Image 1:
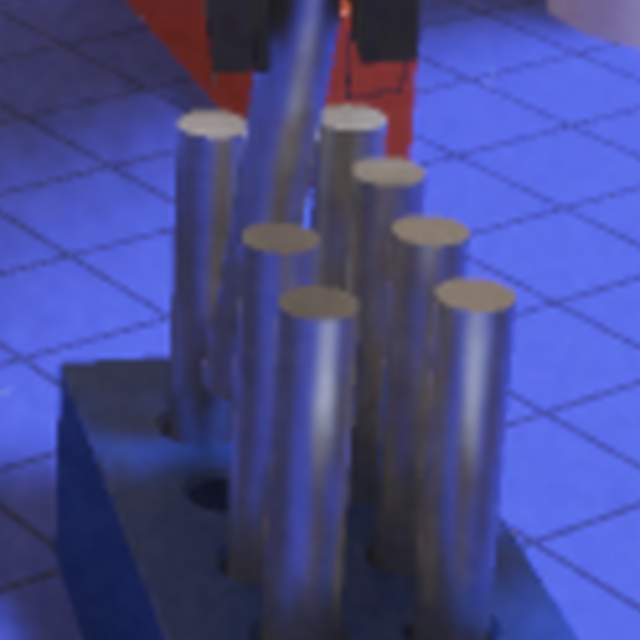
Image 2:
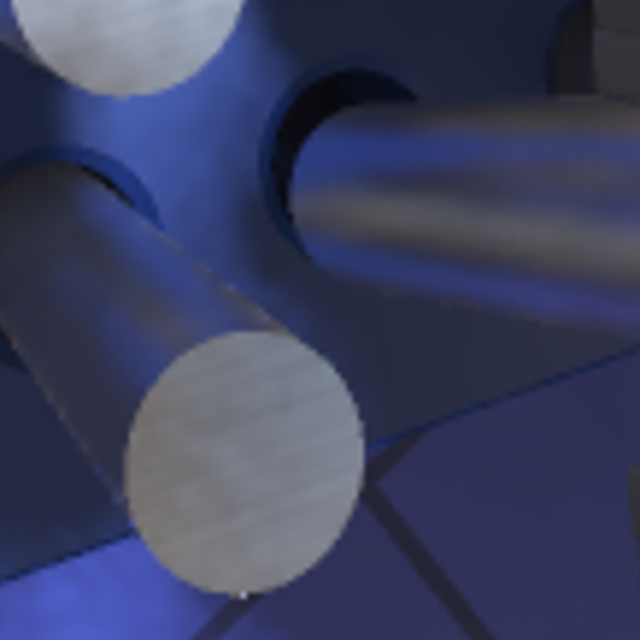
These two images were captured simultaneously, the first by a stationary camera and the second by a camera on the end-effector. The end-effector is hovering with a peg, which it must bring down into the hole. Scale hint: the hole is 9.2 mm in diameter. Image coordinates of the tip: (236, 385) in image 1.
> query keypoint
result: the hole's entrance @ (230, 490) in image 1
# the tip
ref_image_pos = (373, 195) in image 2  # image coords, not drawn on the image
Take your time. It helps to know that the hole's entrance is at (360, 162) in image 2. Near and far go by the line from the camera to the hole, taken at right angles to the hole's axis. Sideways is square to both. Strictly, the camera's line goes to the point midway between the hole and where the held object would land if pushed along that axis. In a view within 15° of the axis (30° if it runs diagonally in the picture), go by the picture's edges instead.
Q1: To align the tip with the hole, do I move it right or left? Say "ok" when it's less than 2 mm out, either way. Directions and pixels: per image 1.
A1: ok

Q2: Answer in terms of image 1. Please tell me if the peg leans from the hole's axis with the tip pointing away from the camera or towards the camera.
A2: Away

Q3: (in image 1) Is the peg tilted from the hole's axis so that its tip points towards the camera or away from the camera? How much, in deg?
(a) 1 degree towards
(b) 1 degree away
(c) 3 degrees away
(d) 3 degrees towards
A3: c

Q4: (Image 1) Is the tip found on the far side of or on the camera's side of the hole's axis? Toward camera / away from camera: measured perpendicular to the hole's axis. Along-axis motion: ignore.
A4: Far side

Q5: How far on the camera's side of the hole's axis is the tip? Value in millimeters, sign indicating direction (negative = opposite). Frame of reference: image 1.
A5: -3

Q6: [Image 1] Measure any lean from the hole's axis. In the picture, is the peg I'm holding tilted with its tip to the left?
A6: Yes

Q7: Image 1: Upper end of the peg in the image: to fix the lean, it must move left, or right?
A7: left
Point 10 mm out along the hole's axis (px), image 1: (234, 411)
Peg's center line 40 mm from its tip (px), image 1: (293, 63)
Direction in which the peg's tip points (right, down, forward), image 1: [-0.13, 0.90, 0.43]
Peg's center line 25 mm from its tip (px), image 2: (612, 212)
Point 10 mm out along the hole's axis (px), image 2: (422, 189)
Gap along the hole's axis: 12 mm
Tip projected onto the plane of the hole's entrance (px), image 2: (305, 162)
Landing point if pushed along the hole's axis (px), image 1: (232, 477)
